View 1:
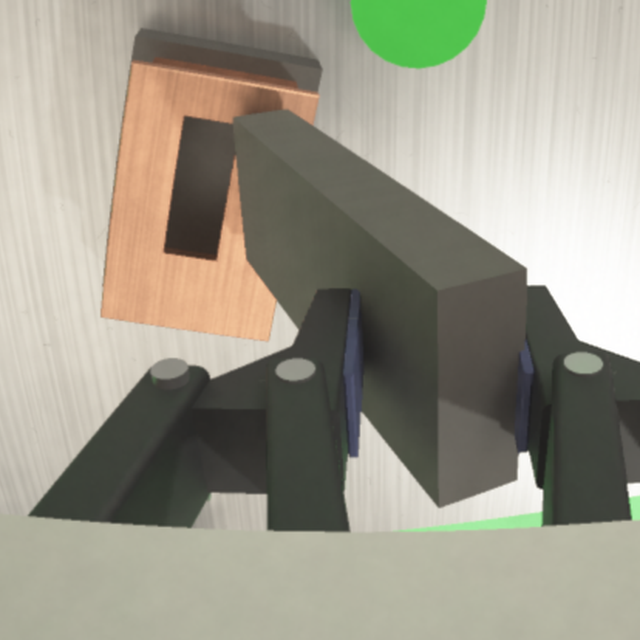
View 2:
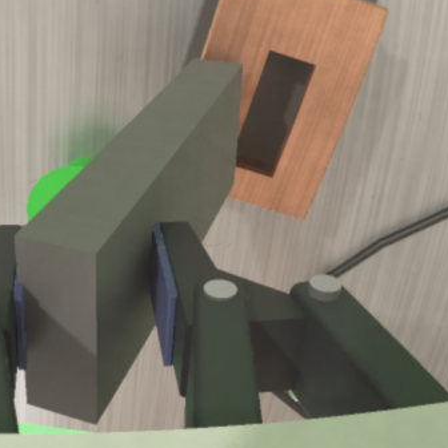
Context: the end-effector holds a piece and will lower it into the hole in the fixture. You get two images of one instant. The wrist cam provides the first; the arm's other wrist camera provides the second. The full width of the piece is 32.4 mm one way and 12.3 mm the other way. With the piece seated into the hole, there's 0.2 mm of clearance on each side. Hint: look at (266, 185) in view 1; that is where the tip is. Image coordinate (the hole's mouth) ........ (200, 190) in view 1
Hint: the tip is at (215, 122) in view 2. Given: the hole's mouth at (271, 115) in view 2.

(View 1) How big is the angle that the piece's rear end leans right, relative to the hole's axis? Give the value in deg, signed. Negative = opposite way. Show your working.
Tip at (266, 185)
50 mm back along its center line: (353, 272)
If it were straight, that would be at (276, 289)
The difference has a component of 78.1 px right
At about 6.08 px/mm, that's 78.1 / 6.08 = 12.8 mm
Its rear end leans asin(12.8 / 50) = 15° that way, so its tip points left
So: 15

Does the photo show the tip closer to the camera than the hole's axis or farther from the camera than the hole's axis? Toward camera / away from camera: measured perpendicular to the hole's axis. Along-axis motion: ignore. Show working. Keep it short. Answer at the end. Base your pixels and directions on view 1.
View 1: tip at (266, 185), hole at (200, 190)
View 2: tip at (215, 122), hole at (271, 115)
Let g be the gap along the axis, d the offset away from view 1's camera, and s the offset to the right in view 1
s ≈ 14.5 mm
In view 1 it looks -2.9 mm out along the axis: 0.35 g + 0.93 d - 0.11 s = -2.9
In view 2 it looks -2.1 mm out along the axis: 0.35 g - 0.85 d - 0.4 s = -2.1
Solving: g = 3.7 mm, d = -2.8 mm
So: closer

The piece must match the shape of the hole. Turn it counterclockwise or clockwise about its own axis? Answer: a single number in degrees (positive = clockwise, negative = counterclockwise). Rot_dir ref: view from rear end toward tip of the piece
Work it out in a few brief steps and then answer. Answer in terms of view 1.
Across its tip, its midline runs from (238, 190) to (292, 180)
Matched to the hole, that would run from (239, 183) to (292, 187)
So it's rolled about 15° counterclockwise
So: 15

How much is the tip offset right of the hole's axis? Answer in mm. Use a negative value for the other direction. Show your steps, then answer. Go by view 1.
Tip at (266, 185), hole at (200, 190)
Gap along the axis ≈ 3.7 mm
Pushed straight in, it lands at (265, 179)
Its miss has a component of 65.0 px right
Scale that way ≈ 4.5 px/mm
Offset = 65.0 / 4.5 = 14.4 mm
So: 14.4

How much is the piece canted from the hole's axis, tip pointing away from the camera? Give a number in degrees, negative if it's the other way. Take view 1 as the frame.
3

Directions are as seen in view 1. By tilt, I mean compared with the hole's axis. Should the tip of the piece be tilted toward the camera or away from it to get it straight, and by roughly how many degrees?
Toward the camera, 3°

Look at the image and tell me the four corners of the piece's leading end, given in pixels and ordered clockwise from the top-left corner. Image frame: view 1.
(232, 117), (287, 108), (297, 248), (245, 259)

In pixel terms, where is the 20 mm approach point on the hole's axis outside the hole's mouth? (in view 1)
(196, 225)

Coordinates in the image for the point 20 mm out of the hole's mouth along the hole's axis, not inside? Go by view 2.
(279, 145)

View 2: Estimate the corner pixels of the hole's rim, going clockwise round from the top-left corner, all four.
(269, 49), (316, 65), (272, 178), (228, 164)

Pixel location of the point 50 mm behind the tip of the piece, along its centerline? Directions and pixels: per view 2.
(151, 211)

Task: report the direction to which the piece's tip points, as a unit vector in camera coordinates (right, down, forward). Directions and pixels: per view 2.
[0.42, -0.39, 0.82]

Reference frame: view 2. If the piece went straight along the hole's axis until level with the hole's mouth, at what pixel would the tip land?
(214, 117)
